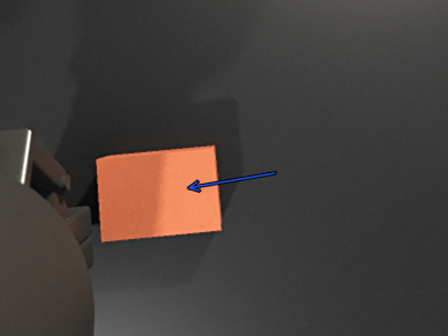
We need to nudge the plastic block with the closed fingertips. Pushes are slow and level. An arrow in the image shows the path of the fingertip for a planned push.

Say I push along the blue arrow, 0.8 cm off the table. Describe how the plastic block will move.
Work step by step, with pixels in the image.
The push goes from (274, 173) to (189, 187).
In the image, it goes mostly left.
The center of mass is at (161, 190).
The push's line passes through the center of mass.
Pushing left, through the center of mass, slides it with almost no turn.
Answer: It slides along with almost no turn.
